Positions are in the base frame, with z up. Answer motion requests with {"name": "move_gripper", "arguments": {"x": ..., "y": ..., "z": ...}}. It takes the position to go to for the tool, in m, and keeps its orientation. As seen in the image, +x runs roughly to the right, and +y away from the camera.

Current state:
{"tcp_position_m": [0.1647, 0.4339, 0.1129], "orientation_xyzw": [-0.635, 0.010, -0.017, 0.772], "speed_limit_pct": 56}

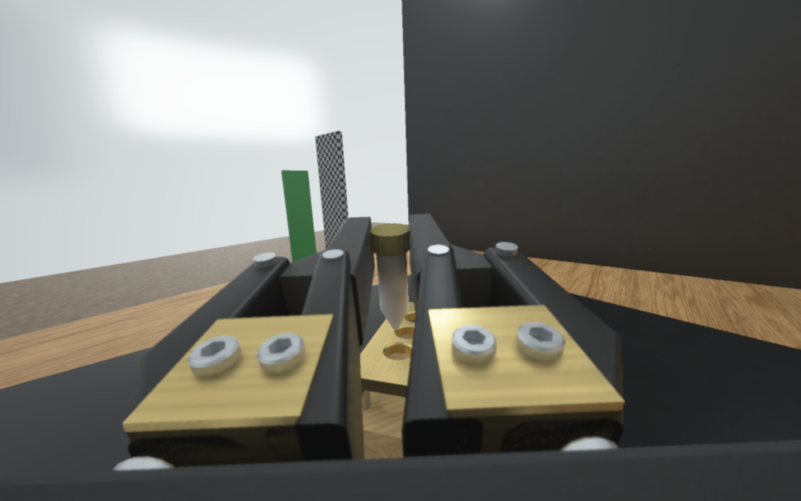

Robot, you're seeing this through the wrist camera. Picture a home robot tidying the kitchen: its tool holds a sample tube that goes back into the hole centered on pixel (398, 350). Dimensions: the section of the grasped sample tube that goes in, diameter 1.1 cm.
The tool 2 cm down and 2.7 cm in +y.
{"name": "move_gripper", "arguments": {"x": 0.1647, "y": 0.4609, "z": 0.0929}}

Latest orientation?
[-0.635, 0.010, -0.017, 0.772]

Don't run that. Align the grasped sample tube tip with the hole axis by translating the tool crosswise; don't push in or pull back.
{"name": "move_gripper", "arguments": {"x": 0.1658, "y": 0.4501, "z": 0.1129}}
